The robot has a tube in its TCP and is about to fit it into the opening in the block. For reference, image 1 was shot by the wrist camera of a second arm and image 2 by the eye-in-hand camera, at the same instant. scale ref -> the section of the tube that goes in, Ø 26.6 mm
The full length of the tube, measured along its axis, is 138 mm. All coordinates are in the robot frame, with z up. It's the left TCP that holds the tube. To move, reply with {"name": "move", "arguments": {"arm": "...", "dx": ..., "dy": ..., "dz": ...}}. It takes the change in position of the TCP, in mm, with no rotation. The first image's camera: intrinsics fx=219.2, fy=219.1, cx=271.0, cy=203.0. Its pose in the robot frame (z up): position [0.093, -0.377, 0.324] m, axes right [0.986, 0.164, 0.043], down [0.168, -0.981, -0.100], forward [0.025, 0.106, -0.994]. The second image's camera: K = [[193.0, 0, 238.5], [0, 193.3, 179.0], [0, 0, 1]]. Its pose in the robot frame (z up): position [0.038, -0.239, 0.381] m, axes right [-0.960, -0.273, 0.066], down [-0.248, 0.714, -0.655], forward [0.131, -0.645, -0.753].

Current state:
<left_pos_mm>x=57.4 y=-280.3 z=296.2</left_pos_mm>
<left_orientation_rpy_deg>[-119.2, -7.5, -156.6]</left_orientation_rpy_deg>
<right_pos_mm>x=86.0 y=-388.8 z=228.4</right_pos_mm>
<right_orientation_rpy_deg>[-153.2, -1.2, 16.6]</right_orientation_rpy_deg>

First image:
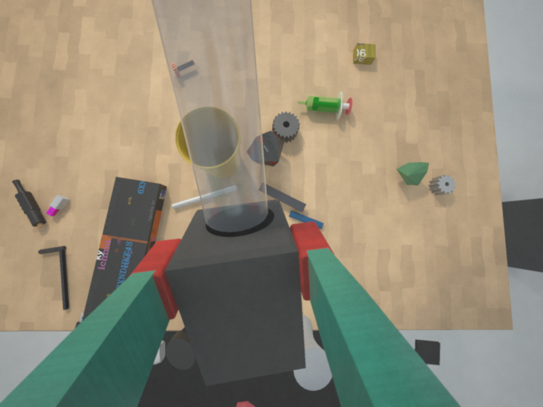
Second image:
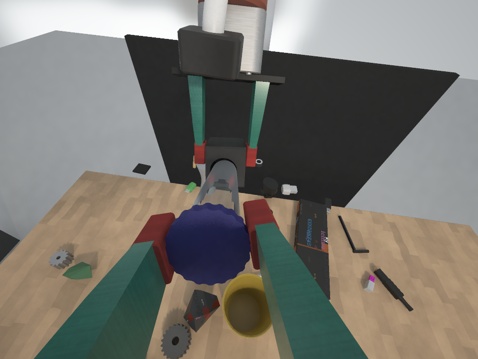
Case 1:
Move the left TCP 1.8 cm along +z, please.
{"name": "move", "arguments": {"arm": "left", "dx": 0.0, "dy": 0.0, "dz": 18.0}}
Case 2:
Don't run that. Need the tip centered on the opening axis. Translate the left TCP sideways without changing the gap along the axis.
{"name": "move", "arguments": {"arm": "left", "dx": 1.1, "dy": 0.1, "dz": 0.4}}
